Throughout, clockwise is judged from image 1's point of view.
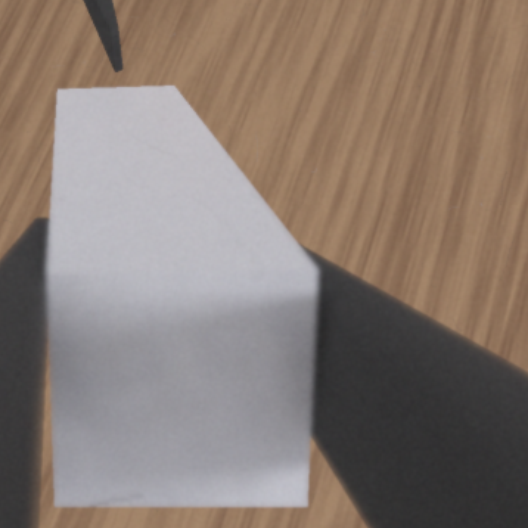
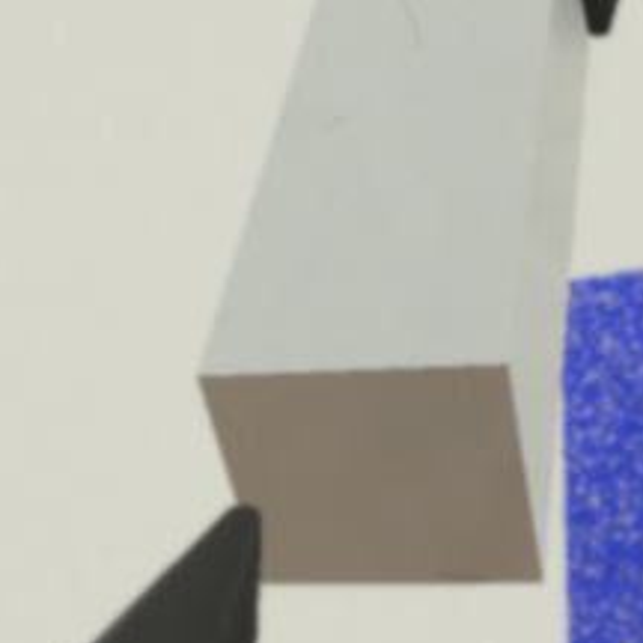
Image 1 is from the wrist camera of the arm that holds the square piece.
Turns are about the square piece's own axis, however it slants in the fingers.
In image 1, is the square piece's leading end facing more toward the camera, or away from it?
away

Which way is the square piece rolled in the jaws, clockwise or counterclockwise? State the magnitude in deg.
4.1 degrees counterclockwise
